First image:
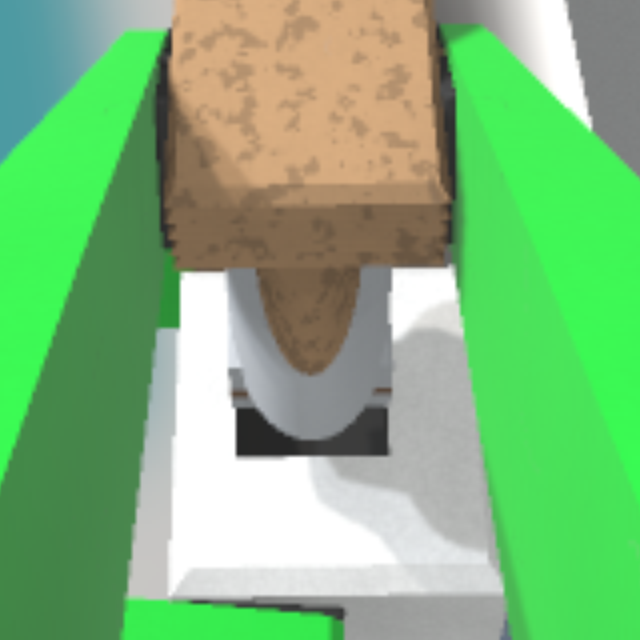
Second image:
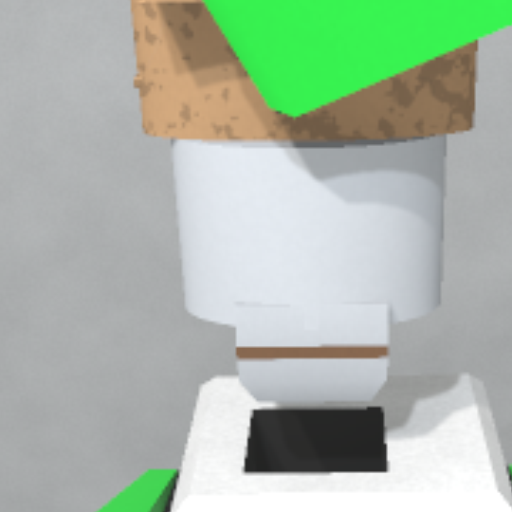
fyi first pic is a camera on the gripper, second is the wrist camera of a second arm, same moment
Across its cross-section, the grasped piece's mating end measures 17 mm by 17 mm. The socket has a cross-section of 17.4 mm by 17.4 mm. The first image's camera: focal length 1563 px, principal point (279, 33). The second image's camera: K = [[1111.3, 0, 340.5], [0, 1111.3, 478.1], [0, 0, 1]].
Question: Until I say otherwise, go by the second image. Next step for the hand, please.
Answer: It's lined up and straight, so slide it straight in.
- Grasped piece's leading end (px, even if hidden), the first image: (310, 351)
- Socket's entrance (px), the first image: (310, 385)
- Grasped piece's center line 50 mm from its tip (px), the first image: (304, 81)
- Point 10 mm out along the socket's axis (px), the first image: (310, 345)
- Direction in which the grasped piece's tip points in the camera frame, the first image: [0.02, 0.63, 0.78]
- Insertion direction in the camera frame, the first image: [0.02, 0.63, 0.78]
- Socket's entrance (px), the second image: (316, 438)
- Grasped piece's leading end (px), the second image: (315, 378)
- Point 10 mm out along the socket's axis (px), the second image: (314, 366)
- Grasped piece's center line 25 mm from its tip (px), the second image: (309, 173)
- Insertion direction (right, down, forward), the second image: [0.01, 0.87, 0.50]
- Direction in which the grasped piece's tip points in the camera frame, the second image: [0.01, 0.87, 0.50]
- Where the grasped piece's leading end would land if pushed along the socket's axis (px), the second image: (316, 438)
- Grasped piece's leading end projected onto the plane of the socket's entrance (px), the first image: (310, 385)

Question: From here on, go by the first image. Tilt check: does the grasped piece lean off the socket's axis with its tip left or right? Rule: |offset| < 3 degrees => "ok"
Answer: ok
